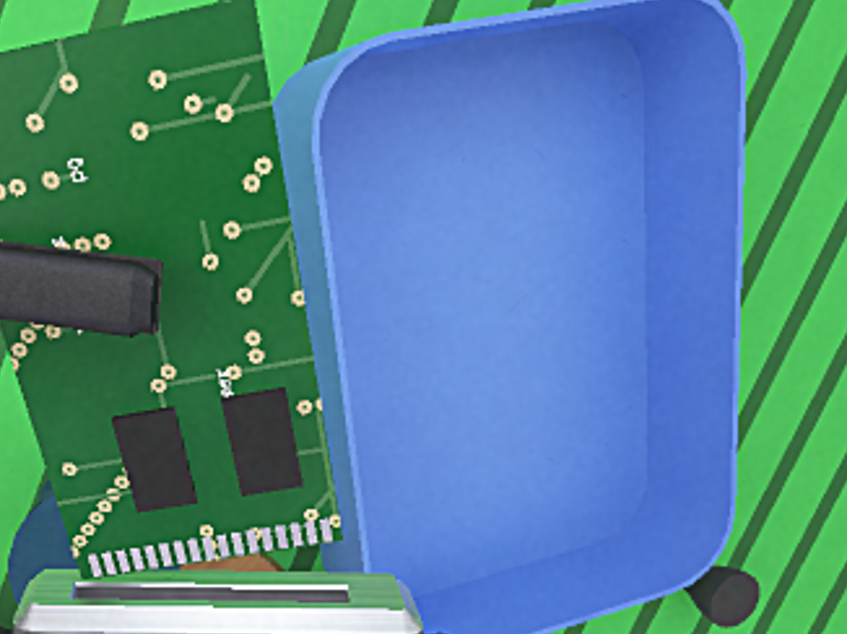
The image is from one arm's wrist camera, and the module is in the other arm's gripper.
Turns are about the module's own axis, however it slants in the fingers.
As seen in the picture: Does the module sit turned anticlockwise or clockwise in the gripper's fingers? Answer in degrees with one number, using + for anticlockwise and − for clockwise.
+8
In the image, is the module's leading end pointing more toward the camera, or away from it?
away
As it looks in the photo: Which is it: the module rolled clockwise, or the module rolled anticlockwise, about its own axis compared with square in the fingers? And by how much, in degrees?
anticlockwise, 8 deg
